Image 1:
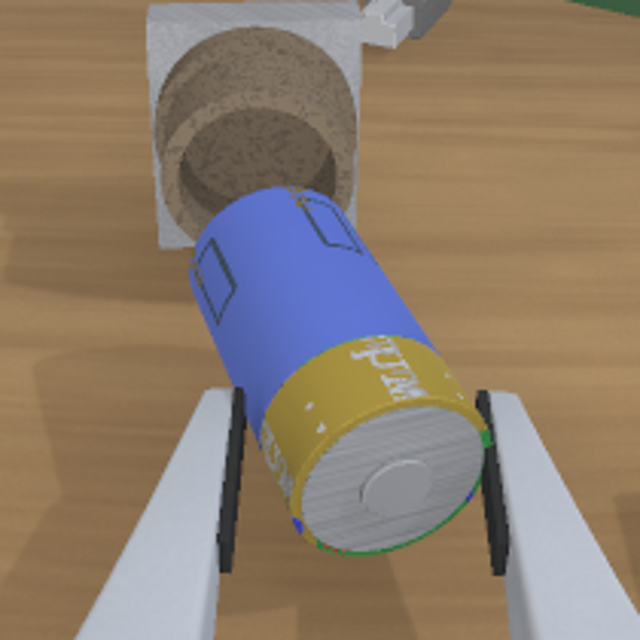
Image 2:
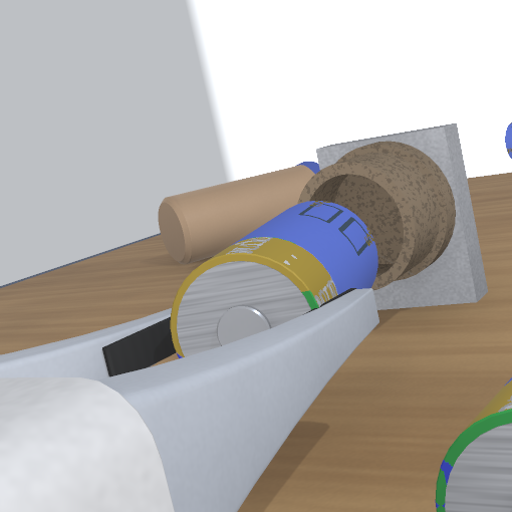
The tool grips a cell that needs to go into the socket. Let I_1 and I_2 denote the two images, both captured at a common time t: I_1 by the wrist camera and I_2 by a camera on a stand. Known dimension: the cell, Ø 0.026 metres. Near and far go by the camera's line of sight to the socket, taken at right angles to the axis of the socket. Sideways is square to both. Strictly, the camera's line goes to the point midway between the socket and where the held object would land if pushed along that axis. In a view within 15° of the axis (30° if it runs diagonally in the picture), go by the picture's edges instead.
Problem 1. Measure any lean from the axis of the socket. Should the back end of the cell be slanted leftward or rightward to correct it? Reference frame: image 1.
It should be slanted leftward.
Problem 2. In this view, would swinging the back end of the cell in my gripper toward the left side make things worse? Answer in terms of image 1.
No
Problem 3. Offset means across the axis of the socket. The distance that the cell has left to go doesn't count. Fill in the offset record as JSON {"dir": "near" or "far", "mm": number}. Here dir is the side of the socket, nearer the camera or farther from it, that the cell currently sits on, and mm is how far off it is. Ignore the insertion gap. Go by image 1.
{"dir": "far", "mm": 2.3}
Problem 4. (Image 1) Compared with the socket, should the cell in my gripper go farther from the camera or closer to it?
It should go closer to the camera.
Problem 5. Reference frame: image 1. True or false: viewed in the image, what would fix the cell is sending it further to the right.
False
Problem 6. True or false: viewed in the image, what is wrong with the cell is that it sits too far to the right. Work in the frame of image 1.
True
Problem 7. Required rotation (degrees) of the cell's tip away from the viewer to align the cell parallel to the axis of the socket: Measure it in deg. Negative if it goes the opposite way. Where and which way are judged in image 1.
1
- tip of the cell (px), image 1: [272, 260]
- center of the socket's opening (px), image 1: [257, 179]
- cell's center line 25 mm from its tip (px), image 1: [326, 359]
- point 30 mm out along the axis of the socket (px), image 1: [262, 282]
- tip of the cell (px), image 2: [320, 258]
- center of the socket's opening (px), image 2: [353, 227]
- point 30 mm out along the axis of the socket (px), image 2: [289, 260]
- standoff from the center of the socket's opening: 20.7 mm
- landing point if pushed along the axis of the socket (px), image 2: [361, 236]
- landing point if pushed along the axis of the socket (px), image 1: [268, 191]
